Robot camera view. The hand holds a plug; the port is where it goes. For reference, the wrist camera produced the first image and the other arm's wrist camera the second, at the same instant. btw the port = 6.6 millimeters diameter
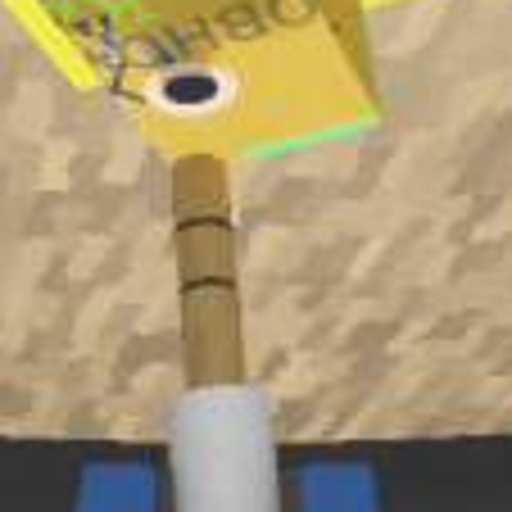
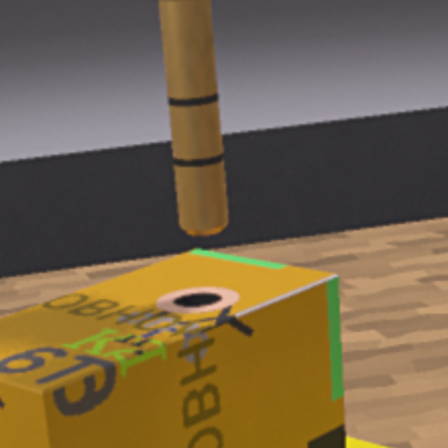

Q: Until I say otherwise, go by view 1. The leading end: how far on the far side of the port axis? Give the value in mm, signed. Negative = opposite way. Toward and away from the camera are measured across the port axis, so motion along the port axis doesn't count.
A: 2
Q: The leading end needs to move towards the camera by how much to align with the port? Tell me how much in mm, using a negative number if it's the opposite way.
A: 2
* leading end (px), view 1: (197, 162)
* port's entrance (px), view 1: (190, 89)
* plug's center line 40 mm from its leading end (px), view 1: (226, 494)
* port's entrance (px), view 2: (197, 300)
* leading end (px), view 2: (204, 230)
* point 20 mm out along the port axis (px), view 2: (184, 147)
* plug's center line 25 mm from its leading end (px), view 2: (187, 31)
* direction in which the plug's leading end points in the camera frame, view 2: [0.09, 0.91, 0.42]
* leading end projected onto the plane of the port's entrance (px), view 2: (210, 296)
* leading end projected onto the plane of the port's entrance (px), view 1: (192, 98)
